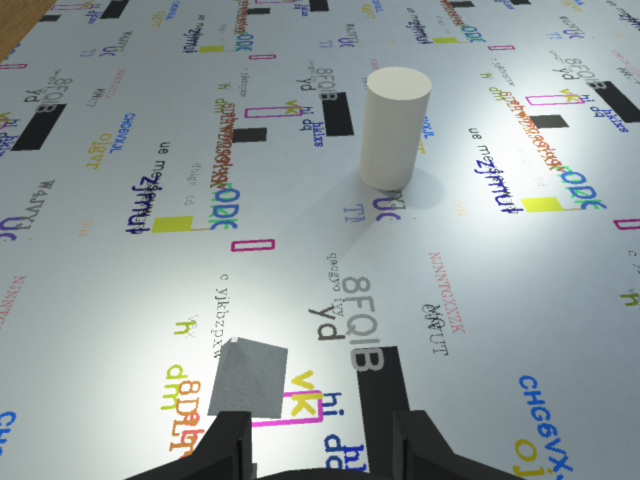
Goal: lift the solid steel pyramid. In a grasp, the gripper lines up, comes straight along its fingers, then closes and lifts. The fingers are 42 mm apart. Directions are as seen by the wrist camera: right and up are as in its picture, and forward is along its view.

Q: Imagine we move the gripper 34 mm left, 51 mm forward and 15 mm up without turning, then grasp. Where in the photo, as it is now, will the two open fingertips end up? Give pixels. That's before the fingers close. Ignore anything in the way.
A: [191, 346] and [290, 345]

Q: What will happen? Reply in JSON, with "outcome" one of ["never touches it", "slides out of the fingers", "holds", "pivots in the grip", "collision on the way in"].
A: {"outcome": "holds"}
